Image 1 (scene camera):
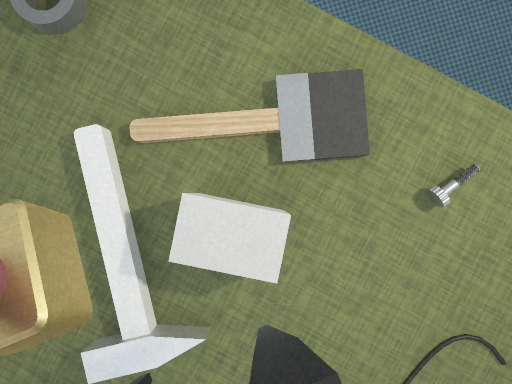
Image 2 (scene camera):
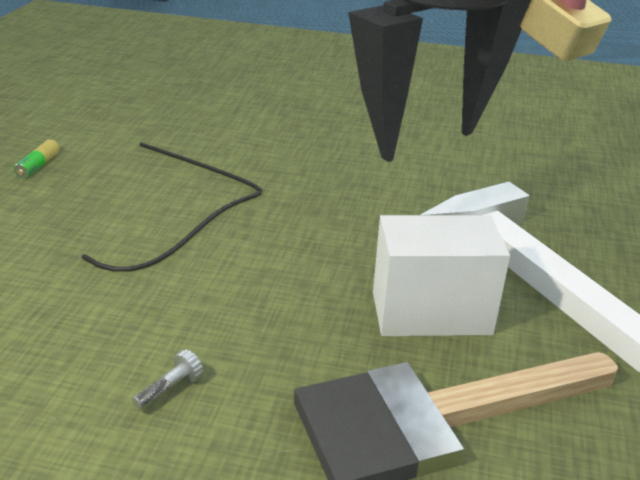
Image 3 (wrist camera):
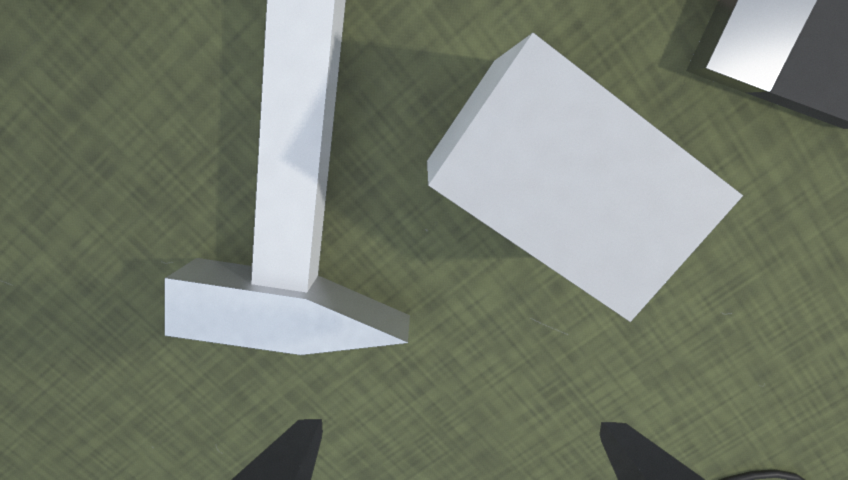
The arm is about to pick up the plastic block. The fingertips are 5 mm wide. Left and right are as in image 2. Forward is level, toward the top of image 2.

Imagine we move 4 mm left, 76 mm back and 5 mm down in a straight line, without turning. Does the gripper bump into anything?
No
